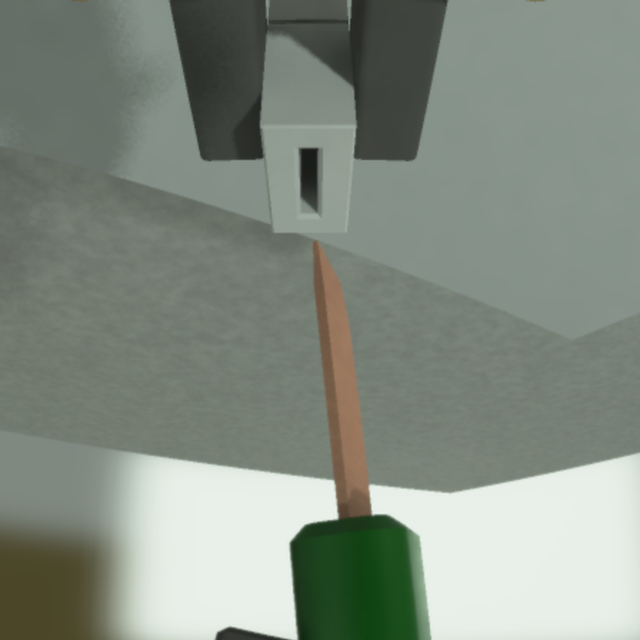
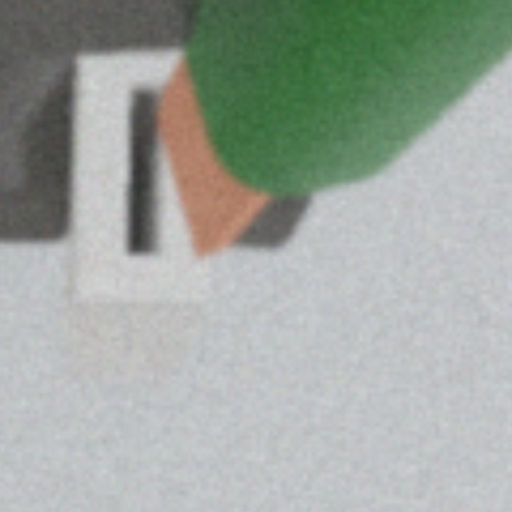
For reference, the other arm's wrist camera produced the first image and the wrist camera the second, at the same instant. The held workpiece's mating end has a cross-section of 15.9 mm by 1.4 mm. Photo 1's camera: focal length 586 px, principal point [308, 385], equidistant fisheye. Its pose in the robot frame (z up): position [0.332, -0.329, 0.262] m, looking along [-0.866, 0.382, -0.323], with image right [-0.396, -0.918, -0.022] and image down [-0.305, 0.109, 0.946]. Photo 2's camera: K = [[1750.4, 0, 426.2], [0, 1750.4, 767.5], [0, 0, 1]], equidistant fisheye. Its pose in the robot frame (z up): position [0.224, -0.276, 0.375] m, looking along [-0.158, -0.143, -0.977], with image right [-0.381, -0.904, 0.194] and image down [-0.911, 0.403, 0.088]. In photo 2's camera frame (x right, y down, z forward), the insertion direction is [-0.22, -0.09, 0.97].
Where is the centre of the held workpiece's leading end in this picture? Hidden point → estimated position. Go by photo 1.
[327, 263]
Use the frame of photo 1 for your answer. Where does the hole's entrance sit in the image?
[308, 186]
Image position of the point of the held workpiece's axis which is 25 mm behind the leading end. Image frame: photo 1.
[345, 413]
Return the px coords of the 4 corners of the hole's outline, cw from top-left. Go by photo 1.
[298, 151], [318, 151], [317, 216], [300, 216]
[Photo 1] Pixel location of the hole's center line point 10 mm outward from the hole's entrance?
[308, 237]
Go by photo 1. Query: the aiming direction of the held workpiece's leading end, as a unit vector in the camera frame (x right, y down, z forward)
[-0.09, -0.93, 0.35]
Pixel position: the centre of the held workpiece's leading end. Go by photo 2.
[180, 189]
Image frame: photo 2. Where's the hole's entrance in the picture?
[142, 170]
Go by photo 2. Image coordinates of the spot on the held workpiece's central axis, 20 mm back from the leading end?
[220, 127]
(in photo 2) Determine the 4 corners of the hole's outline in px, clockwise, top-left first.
[130, 87], [159, 88], [154, 254], [125, 254]
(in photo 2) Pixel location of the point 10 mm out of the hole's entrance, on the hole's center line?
[148, 144]
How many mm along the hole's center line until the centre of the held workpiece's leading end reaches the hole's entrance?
11.9 mm
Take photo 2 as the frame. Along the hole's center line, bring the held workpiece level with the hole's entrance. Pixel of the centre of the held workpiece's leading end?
[170, 217]
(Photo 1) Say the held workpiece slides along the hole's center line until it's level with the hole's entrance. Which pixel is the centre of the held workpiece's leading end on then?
[326, 203]
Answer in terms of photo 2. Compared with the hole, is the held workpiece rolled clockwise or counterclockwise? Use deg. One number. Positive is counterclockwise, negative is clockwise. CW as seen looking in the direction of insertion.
17
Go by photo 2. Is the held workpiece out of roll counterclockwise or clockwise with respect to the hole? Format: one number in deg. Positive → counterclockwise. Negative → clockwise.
17
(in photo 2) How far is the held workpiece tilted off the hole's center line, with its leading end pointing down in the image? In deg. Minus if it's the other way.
2
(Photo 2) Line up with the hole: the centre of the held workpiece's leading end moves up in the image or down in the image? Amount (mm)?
4.9 mm up
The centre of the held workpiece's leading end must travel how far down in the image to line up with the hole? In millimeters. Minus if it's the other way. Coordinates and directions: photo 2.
-4.9
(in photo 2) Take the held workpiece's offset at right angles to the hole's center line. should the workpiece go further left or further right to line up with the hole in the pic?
further left
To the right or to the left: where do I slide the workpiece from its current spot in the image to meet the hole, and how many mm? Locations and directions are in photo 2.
To the left, 2.9 mm
